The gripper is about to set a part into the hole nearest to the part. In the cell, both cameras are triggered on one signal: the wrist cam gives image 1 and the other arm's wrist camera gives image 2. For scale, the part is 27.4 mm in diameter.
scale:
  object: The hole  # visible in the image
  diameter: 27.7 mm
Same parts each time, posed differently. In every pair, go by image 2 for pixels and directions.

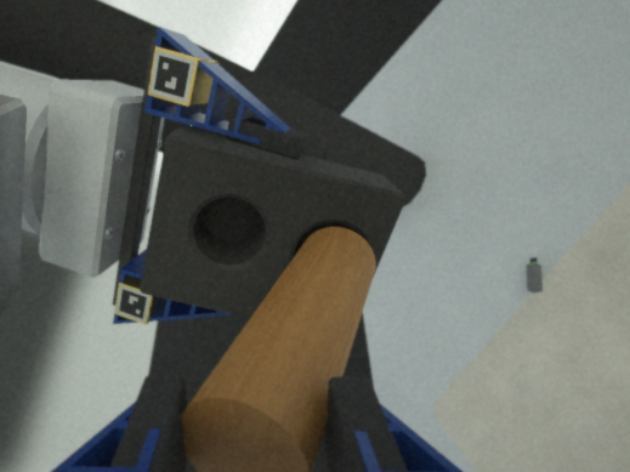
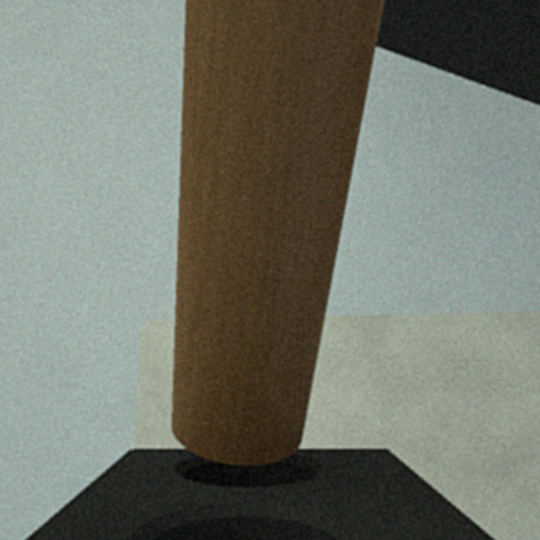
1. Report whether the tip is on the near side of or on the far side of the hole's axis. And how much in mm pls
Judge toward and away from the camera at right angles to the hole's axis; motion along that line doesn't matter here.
far side, 0.4 mm
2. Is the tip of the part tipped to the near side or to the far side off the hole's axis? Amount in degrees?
far side, 20.6 degrees
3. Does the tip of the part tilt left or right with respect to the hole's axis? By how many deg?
left, 6.1 degrees
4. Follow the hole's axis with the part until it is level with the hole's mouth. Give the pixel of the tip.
[237, 466]

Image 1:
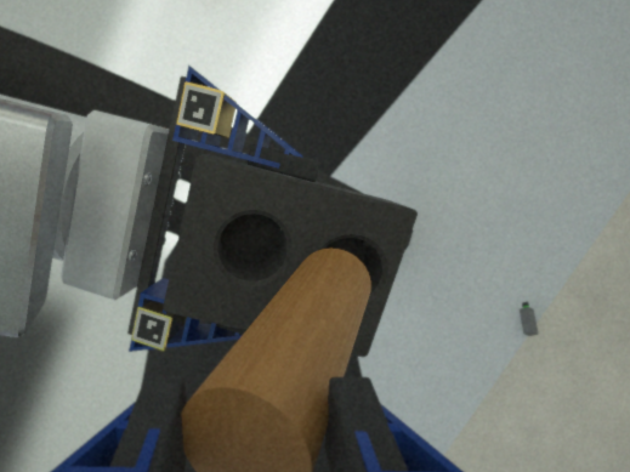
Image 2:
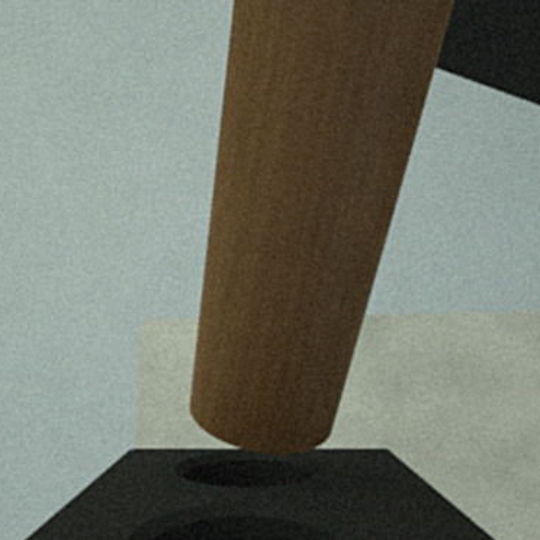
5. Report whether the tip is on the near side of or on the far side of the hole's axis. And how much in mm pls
near side, 8.8 mm
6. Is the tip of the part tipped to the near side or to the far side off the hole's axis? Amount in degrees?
far side, 21.6 degrees
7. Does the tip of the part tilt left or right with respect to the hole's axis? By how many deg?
left, 9.4 degrees
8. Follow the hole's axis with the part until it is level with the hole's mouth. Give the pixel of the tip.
[261, 477]

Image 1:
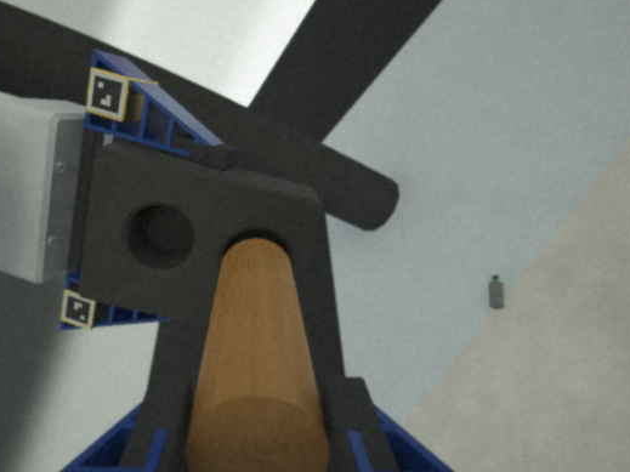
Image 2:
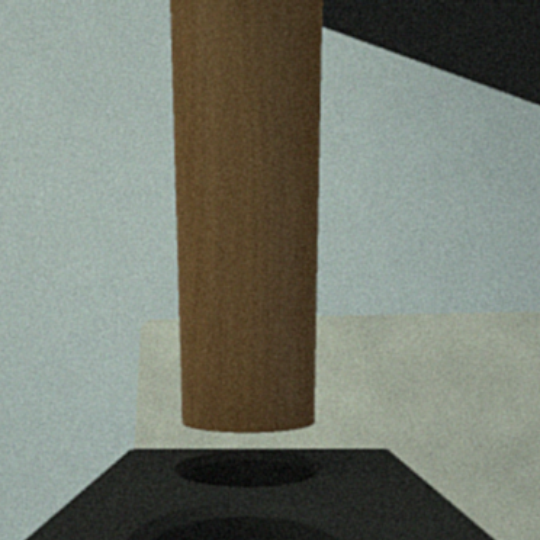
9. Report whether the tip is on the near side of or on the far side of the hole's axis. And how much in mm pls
0.0 mm
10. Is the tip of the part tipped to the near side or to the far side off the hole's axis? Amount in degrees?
0.0 degrees
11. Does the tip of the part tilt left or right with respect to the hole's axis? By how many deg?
0.0 degrees
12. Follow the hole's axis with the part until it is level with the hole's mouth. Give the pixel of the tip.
[248, 466]

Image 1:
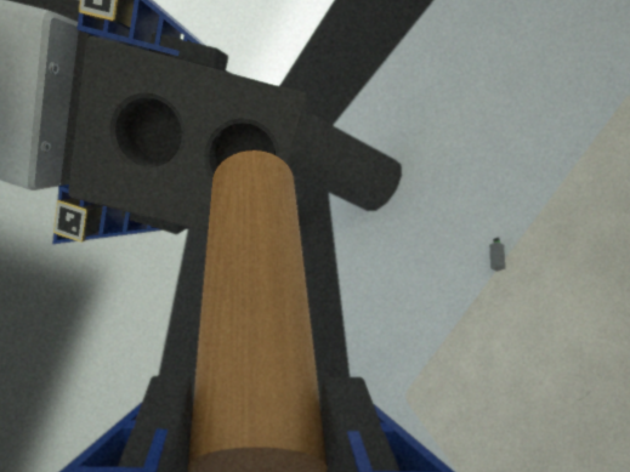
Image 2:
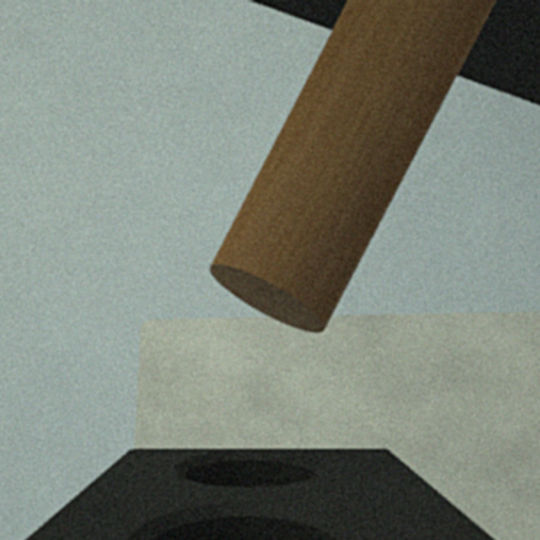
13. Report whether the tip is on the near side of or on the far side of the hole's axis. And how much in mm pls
far side, 6.6 mm
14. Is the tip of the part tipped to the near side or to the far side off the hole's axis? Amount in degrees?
near side, 10.1 degrees
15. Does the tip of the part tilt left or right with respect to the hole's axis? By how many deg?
left, 27.6 degrees
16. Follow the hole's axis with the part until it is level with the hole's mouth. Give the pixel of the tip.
[266, 459]
